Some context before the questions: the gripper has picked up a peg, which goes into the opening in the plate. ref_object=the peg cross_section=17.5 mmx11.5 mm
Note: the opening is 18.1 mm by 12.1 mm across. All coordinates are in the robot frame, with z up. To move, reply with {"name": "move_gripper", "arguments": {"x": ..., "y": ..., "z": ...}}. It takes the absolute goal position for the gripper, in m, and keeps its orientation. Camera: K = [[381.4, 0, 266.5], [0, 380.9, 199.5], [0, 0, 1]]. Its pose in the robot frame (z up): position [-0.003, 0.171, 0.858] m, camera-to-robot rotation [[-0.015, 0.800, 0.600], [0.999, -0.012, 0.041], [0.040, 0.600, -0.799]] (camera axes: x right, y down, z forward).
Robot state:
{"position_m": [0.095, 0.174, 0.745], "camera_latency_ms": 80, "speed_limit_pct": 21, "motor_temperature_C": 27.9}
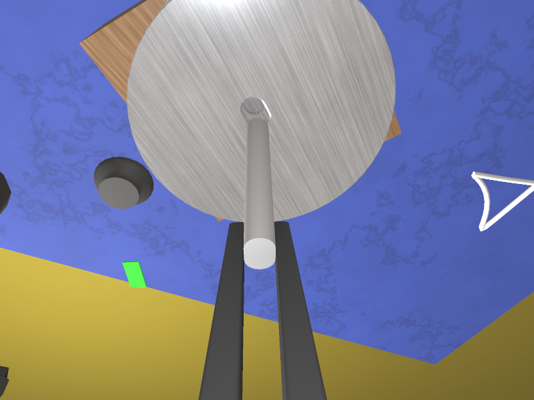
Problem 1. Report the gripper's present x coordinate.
0.095 m

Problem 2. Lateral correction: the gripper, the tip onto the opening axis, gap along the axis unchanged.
{"name": "move_gripper", "arguments": {"x": 0.090, "y": 0.174, "z": 0.745}}

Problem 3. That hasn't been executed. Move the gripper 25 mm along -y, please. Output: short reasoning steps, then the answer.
Now at [0.095, 0.174, 0.745]
Move by [0.000, -0.025, 0.000]
x: 0.095 + 0.000 = 0.095
y: 0.174 - 0.025 = 0.149
z: 0.745 + 0.000 = 0.745
=> {"name": "move_gripper", "arguments": {"x": 0.095, "y": 0.149, "z": 0.745}}

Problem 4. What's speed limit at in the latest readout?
21%
